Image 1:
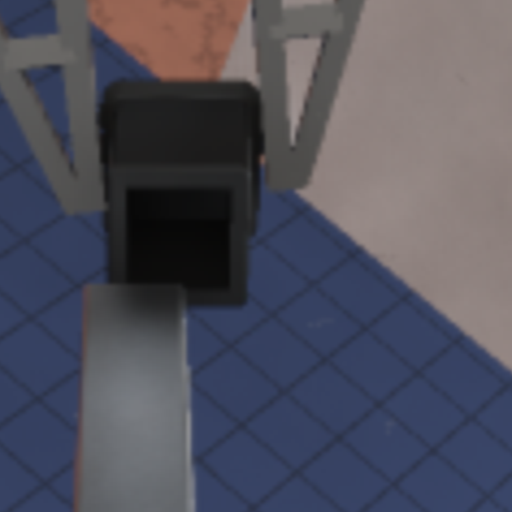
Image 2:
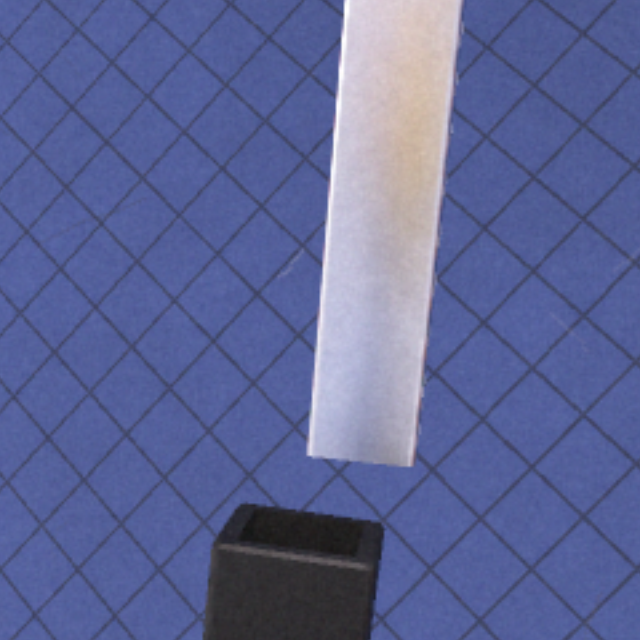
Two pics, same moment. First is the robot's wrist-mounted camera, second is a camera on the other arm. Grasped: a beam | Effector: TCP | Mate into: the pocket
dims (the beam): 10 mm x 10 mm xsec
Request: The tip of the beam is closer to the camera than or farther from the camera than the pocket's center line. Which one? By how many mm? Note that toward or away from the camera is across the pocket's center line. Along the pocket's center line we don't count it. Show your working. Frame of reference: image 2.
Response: Image 2: leading end at (364, 449), pocket at (302, 531)
Image 1: leading end at (133, 331), pocket at (178, 239)
Let g be the gap along the axis, d the offset away from image 2's camera, and s the offset to the right in image 2
s ≈ 4.7 mm
In image 2 it looks 8.4 mm out along the axis: 0.96 g + 0.29 d - 0.01 s = 8.4
In image 1 it looks 9.0 mm out along the axis: 0.35 g + 0.93 d + 0.09 s = 9.0
Solving: g = 6.8 mm, d = 6.7 mm
Answer: Farther, 6.7 mm

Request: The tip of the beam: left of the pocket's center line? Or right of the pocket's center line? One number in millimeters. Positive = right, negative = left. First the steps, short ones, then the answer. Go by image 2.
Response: Leading end at (364, 449), pocket at (302, 531)
Gap along the axis ≈ 6.8 mm
Pushed straight in, it lands at (355, 518)
Its miss has a component of 50.5 px right
Scale that way ≈ 10.64 px/mm
Offset = 50.5 / 10.64 = 4.7 mm
Answer: 4.7

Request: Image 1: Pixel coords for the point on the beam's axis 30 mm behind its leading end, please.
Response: (133, 465)

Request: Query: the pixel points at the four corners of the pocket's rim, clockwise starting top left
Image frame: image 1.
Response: (125, 186), (232, 187), (228, 290), (126, 289)

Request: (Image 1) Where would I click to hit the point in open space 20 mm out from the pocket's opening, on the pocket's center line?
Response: (175, 319)

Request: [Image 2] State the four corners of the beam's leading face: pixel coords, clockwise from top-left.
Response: (318, 433), (418, 443), (414, 467), (305, 455)

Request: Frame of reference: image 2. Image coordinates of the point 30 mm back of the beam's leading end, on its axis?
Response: (395, 123)

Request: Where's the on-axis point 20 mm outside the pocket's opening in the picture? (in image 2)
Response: (328, 314)

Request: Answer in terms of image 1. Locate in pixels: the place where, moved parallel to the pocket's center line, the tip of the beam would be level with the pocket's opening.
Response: (135, 305)

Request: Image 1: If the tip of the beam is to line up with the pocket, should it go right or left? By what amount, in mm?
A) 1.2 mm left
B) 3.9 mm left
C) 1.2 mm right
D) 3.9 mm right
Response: D

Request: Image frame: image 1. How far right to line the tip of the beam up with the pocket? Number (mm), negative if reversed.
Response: 3.9

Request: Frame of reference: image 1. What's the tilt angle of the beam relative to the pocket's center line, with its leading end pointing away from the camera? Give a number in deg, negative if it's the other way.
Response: 1
